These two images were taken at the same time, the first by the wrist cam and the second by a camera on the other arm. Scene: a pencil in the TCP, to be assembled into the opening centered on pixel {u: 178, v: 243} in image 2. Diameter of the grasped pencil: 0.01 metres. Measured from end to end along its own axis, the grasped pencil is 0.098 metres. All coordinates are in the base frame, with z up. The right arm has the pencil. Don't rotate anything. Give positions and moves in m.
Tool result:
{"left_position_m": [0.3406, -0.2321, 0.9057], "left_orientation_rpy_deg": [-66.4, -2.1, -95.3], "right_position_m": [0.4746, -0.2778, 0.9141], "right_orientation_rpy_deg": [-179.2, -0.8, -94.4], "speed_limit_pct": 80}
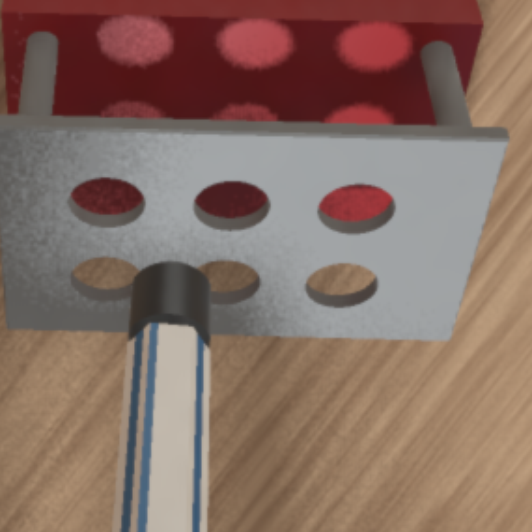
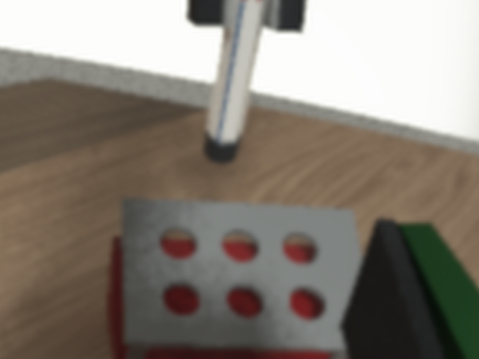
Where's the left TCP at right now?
[0.3406, -0.2321, 0.9057]
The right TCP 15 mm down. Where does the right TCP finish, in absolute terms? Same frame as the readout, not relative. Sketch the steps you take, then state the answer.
Now at [0.4746, -0.2778, 0.9141]
Move by [0.0000, 0.0000, -0.0150]
x: 0.4746 + 0.0000 = 0.4746
y: -0.2778 + 0.0000 = -0.2778
z: 0.9141 - 0.0150 = 0.8991
So: [0.4746, -0.2778, 0.8991]
